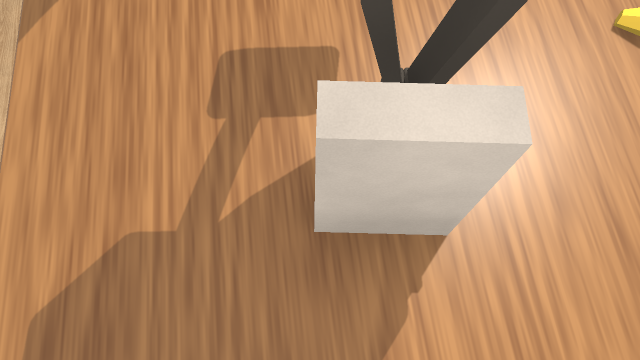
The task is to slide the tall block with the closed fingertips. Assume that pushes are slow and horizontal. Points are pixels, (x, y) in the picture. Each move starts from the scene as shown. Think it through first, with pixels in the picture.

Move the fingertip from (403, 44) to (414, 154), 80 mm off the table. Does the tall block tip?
Center of mass: (396, 174)
The push is 80 mm up, and the edge of the base is 10 mm past the center of mass.
Tipping takes table friction over about 0.1, and most tables have more.
Answer: Yes.

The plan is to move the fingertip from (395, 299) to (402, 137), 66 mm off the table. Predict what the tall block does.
Center of mass: (396, 174)
The push is 66 mm up, and the edge of the base is 10 mm past the center of mass.
Tipping takes table friction over about 0.2, and most tables have more.
Answer: It starts to tip over.
